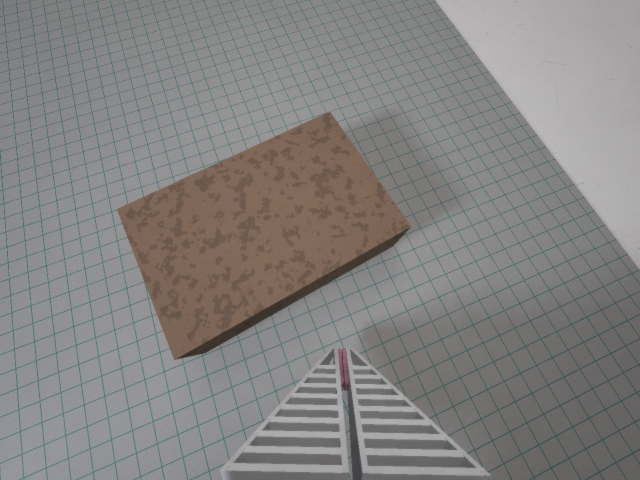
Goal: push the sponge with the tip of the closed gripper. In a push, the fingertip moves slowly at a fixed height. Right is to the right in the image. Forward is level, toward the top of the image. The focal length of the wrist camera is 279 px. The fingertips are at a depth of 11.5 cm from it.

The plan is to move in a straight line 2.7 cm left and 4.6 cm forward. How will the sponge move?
It slides along with almost no turn.

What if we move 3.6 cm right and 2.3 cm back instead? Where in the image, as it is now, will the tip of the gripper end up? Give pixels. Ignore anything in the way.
[435, 415]
